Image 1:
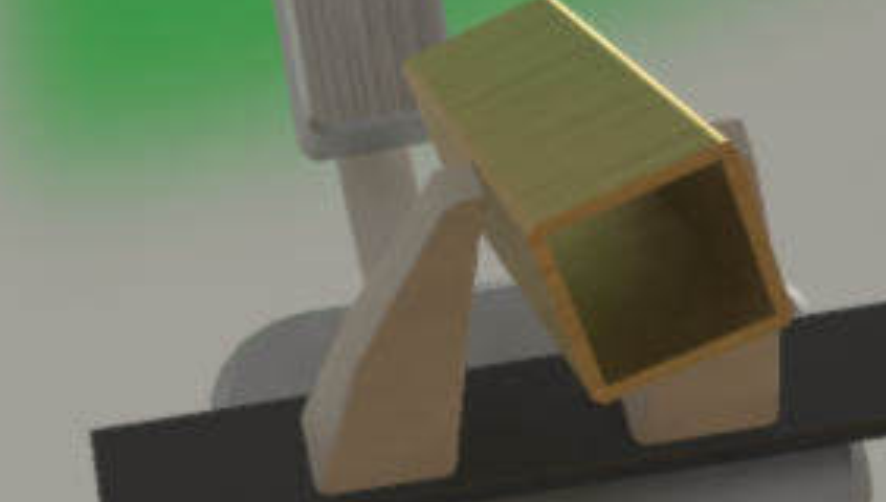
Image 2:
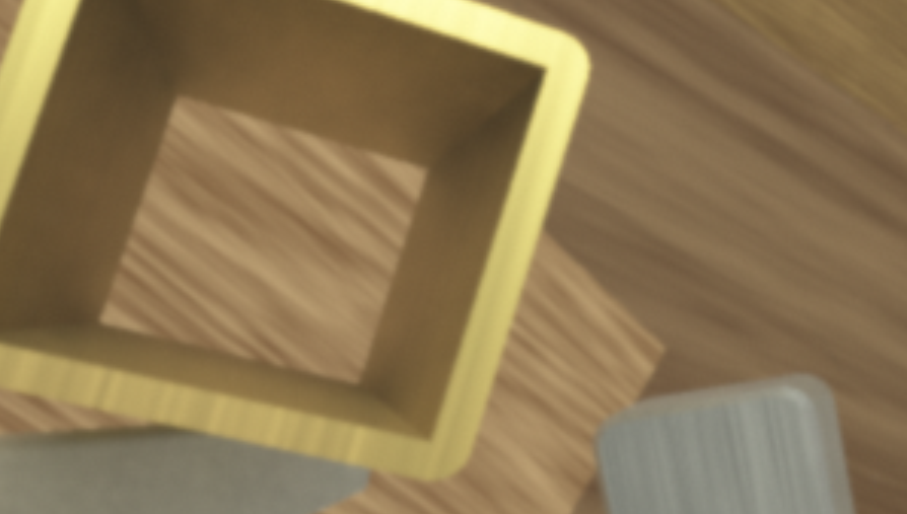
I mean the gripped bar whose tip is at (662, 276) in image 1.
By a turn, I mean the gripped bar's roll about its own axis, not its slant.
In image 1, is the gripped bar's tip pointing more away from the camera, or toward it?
Toward
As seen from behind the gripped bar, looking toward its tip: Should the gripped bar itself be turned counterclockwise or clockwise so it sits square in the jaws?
Counterclockwise
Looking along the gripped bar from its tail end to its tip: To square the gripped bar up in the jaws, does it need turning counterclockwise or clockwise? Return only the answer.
Counterclockwise
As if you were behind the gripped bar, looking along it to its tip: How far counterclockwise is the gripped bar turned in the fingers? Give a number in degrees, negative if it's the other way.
-16
